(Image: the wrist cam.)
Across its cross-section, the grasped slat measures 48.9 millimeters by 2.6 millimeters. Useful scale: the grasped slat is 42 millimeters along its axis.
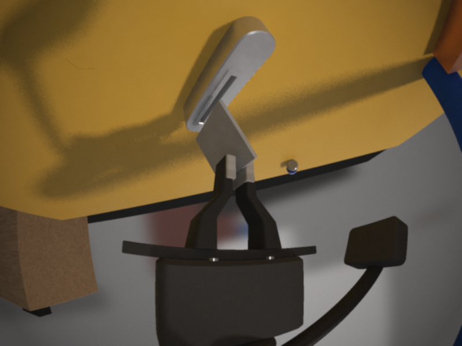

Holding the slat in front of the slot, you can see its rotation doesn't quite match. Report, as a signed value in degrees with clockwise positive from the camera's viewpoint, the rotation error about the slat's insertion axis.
-5 degrees
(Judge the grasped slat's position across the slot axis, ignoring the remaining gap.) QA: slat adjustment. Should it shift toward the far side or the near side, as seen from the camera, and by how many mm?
Near side, 12.2 mm
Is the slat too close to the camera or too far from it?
Too far
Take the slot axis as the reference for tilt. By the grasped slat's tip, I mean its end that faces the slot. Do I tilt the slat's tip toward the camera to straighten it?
No.
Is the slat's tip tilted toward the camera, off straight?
Yes.
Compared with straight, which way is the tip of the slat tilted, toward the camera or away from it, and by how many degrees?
Toward the camera, 10°
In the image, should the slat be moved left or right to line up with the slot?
Right
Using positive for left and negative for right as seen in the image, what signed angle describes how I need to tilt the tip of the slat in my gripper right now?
-17°
